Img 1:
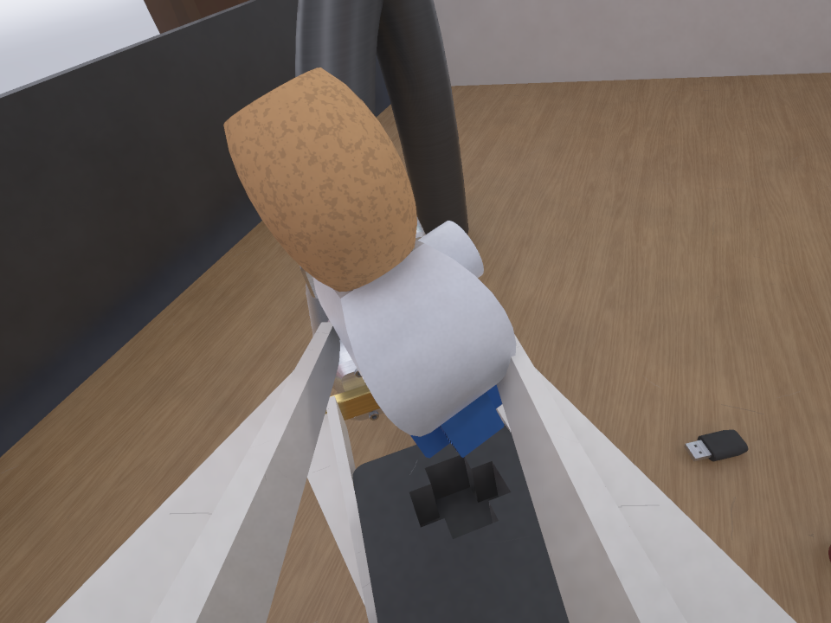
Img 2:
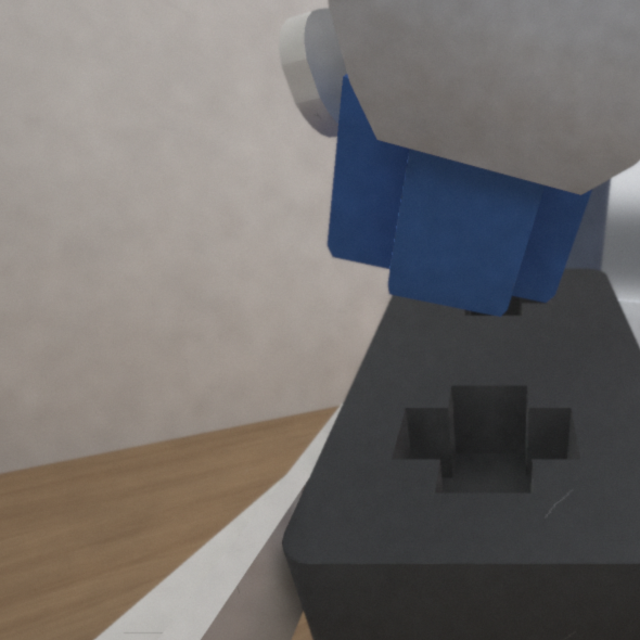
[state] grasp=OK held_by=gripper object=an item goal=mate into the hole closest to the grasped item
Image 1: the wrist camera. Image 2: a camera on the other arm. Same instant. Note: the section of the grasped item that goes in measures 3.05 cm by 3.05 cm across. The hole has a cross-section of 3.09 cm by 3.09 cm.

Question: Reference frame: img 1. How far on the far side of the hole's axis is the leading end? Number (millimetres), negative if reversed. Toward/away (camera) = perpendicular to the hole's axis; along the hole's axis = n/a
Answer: 0.9
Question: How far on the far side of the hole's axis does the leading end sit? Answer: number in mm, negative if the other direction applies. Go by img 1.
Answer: 0.9
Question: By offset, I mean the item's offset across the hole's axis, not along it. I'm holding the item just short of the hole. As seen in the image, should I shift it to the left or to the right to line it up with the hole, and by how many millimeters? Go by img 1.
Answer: To the left, 5.7 mm
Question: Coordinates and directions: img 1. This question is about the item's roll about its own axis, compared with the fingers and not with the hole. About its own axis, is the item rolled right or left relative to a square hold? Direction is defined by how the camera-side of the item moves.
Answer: Right
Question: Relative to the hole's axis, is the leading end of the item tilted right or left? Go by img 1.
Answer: Right
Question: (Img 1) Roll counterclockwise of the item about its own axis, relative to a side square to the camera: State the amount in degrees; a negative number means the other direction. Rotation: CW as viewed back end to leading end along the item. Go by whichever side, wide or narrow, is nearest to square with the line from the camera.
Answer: 6.6
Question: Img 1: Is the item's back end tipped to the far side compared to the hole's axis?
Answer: No
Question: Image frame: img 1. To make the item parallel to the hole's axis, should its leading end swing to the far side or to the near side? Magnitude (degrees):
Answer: Near side, 2.4°
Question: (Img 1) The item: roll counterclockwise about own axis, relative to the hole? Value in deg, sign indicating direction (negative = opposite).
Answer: 7.0
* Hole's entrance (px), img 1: [458, 492]
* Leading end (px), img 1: [460, 415]
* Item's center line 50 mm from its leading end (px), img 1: [378, 282]
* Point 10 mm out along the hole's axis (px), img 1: [453, 470]
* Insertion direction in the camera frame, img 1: [0.20, 0.87, 0.44]
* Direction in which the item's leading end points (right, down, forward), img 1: [0.45, 0.77, 0.45]
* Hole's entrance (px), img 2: [487, 431]
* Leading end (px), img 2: [443, 261]
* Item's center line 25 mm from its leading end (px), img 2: [486, 64]
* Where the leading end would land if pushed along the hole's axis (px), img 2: [454, 431]
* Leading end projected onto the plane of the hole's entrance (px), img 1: [474, 486]
